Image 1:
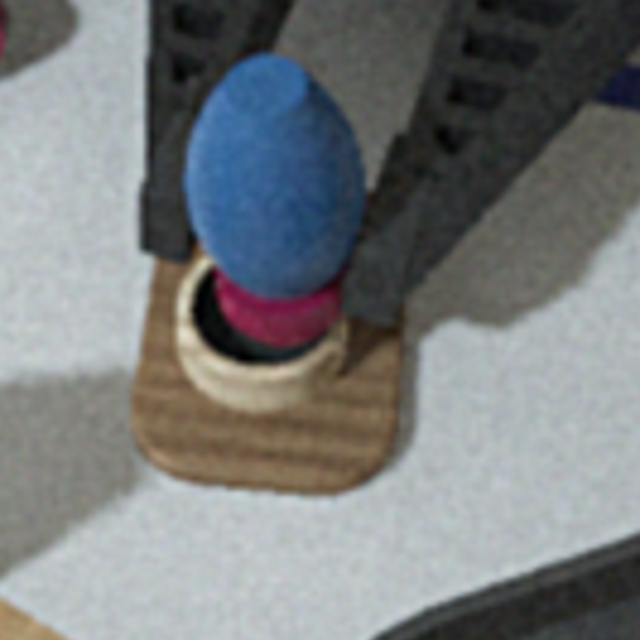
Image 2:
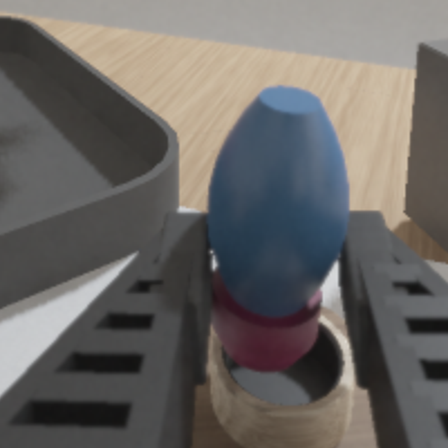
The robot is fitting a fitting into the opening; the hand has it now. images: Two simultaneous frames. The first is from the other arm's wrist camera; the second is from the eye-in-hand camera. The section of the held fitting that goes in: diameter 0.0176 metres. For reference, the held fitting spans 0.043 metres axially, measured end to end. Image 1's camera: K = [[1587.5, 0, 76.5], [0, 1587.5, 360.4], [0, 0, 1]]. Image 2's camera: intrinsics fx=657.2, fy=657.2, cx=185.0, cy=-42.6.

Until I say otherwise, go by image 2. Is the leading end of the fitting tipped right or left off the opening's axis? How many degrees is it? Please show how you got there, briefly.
Leading end at (259, 340)
30 mm back along its center line: (280, 176)
If it were straight, that would be at (265, 175)
The difference has a component of 15.5 px right
At about 6.6 px/mm, that's 15.5 / 6.6 = 2.3 mm
Its top leans asin(2.3 / 30) = 4° that way, so its leading end points left
Answer: 4° left
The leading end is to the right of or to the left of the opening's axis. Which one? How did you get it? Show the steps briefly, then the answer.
Leading end at (259, 340), opening at (282, 351)
Gap along the axis ≈ 1.7 mm
Pushed straight in, it lands at (259, 348)
Its miss has a component of 22.5 px left
Scale that way ≈ 6.19 px/mm
Offset = 22.5 / 6.19 = 3.6 mm
Answer: Left
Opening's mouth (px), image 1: (261, 306)
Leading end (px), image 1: (287, 307)
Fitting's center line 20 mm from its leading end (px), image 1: (278, 213)
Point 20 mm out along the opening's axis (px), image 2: (286, 244)
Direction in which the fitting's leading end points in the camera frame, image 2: [-0.08, 0.97, 0.23]
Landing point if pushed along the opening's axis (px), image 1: (287, 314)
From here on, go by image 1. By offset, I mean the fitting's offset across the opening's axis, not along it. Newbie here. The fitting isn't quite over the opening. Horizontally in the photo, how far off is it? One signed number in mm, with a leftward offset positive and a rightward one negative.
-3.4 mm
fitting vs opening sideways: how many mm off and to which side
3.4 mm, right
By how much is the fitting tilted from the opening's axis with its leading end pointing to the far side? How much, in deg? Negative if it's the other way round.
-1
